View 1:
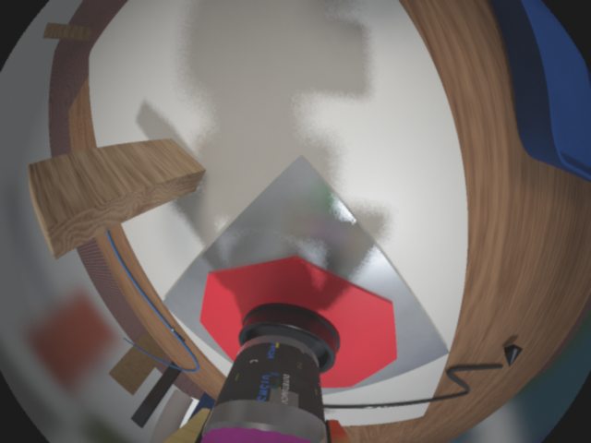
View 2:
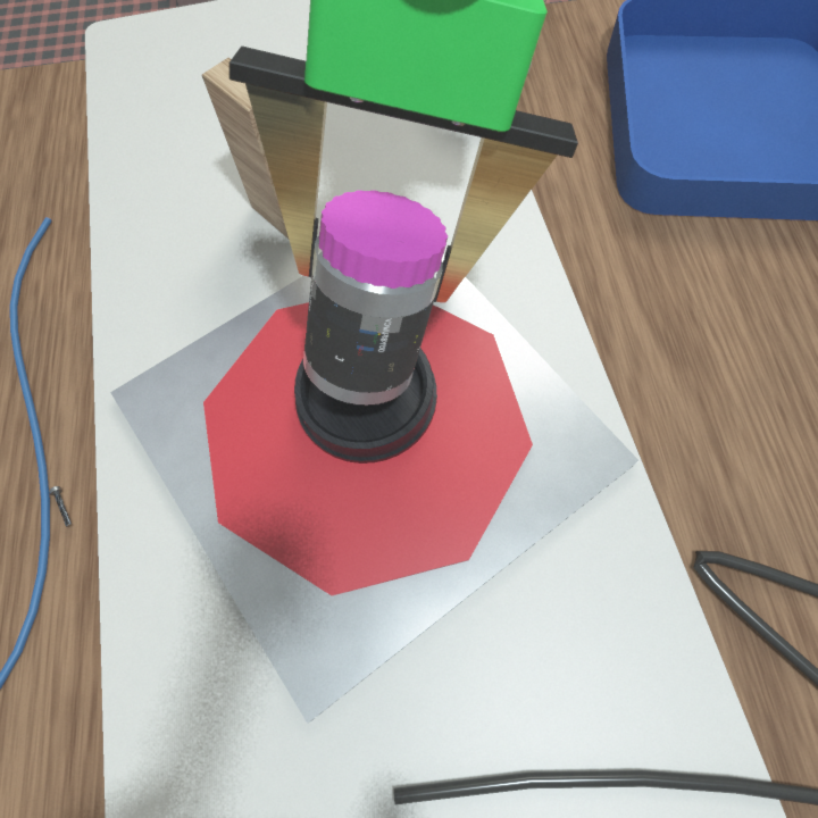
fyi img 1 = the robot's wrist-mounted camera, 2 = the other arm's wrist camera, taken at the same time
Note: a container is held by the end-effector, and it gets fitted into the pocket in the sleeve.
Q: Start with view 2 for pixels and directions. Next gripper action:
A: Swing the container's rear end 17° to the left and 16° toward the viewer, pivoting on its leading end. Shift the container 3 mm toward the viewer. Then guide it straight in.
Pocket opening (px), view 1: [284, 354]
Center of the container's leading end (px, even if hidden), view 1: [277, 365]
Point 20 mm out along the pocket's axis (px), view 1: [276, 378]
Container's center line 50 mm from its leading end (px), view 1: [267, 425]
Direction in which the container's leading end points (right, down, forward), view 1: [0.02, -0.02, 1.00]
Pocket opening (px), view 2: [363, 382]
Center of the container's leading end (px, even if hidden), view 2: [358, 366]
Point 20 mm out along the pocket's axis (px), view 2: [359, 364]
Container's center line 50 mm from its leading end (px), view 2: [374, 284]
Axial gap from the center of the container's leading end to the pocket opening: 11 mm
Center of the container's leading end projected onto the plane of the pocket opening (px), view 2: [360, 377]
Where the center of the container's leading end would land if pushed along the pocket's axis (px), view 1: [281, 352]
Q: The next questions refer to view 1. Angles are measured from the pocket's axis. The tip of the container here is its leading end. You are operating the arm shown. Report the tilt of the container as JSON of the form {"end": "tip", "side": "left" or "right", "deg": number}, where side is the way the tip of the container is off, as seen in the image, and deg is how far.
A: {"end": "tip", "side": "left", "deg": 7}
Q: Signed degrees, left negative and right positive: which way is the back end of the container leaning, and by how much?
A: +7°
